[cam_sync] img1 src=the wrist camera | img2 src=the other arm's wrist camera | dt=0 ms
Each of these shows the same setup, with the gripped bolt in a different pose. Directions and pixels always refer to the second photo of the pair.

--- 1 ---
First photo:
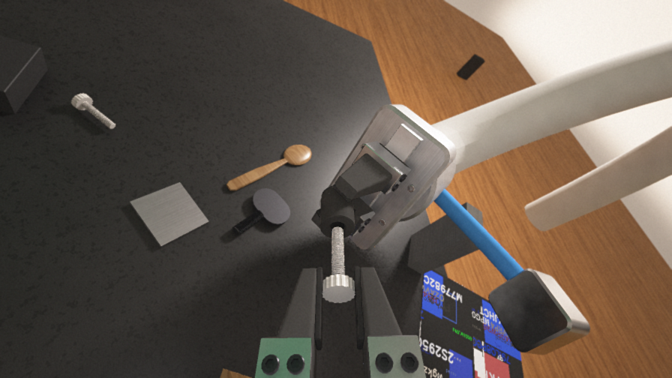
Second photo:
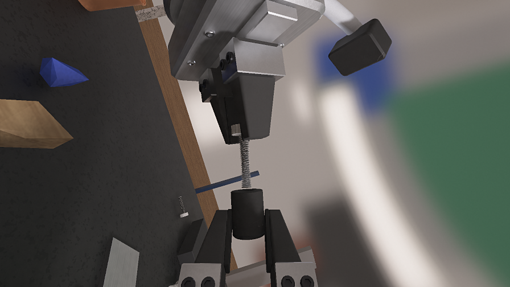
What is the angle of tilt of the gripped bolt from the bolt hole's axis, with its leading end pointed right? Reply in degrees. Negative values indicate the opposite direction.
0
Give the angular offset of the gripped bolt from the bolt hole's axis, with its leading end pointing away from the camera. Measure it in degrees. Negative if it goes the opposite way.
0
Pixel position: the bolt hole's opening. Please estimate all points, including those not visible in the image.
(246, 190)
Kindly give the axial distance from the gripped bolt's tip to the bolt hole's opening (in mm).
1.7 mm

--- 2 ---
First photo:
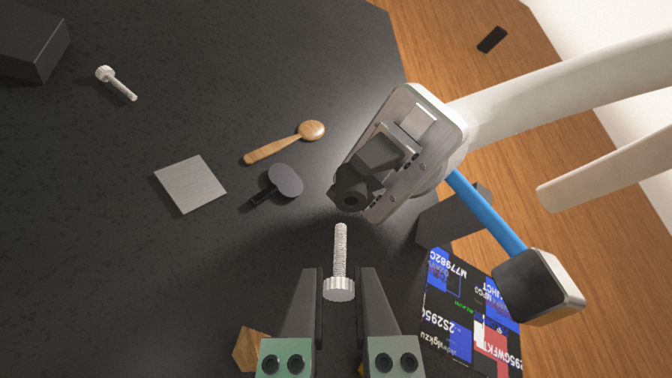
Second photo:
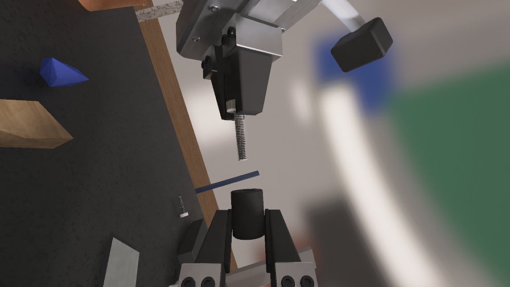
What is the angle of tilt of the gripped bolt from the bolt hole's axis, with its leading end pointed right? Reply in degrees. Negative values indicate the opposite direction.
2
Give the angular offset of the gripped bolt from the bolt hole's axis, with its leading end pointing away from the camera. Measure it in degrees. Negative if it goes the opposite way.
1
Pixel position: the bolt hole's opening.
(246, 190)
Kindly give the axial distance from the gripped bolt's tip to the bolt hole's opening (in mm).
17.5 mm

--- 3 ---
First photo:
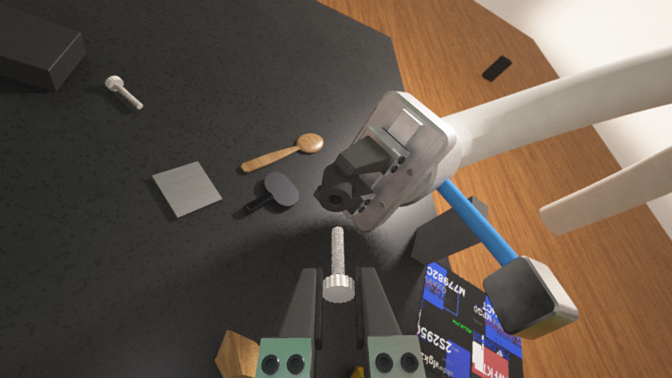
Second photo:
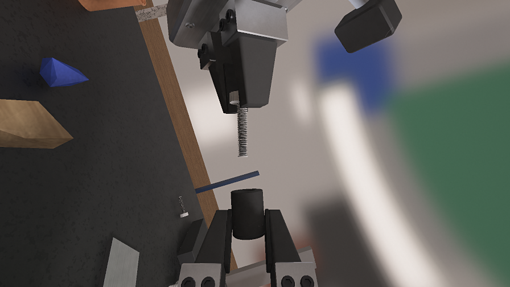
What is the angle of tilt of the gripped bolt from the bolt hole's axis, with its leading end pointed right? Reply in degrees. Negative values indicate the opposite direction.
-2
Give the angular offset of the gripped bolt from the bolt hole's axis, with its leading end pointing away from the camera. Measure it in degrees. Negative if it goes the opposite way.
4
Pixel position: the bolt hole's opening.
(246, 190)
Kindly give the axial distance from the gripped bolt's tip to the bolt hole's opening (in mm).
19.2 mm

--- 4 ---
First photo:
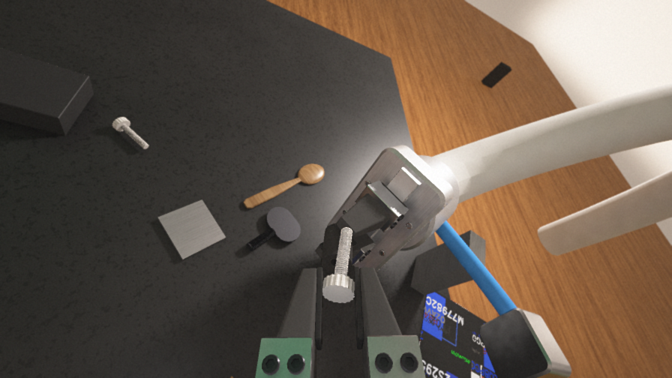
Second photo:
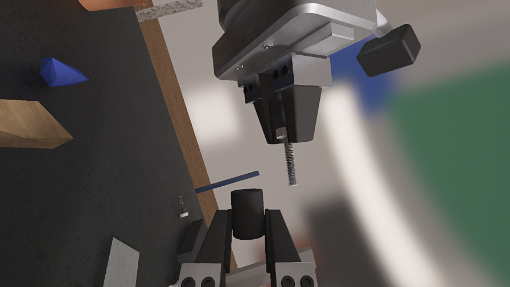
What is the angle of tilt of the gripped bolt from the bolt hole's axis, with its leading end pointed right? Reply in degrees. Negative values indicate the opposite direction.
2
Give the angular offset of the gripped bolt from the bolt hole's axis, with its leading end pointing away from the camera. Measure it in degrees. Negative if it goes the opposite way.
-3
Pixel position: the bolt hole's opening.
(246, 190)
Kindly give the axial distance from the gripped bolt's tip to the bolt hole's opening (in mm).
0.3 mm

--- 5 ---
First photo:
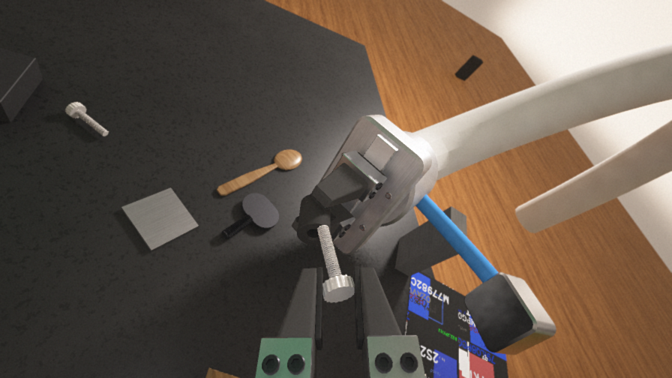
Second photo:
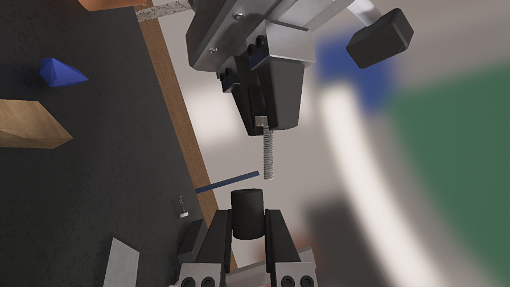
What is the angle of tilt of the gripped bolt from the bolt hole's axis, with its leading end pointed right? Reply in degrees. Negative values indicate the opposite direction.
-2
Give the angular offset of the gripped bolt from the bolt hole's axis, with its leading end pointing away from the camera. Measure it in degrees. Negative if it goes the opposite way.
14
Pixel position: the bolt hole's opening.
(246, 190)
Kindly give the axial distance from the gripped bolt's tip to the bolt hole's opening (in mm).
5.9 mm

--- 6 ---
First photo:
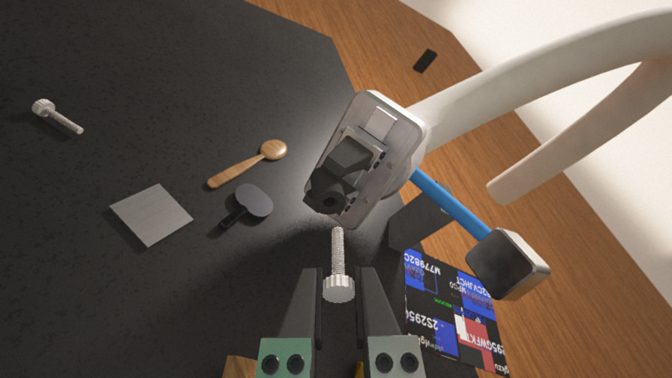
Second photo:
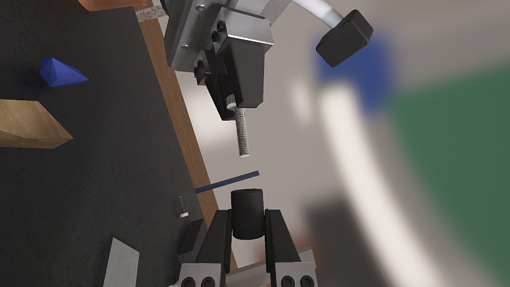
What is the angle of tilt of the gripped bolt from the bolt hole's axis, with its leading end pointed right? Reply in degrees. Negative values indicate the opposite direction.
4
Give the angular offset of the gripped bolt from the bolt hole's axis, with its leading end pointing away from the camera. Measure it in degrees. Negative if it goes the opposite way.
-7
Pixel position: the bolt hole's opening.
(246, 190)
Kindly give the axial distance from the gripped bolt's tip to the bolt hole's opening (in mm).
19.6 mm
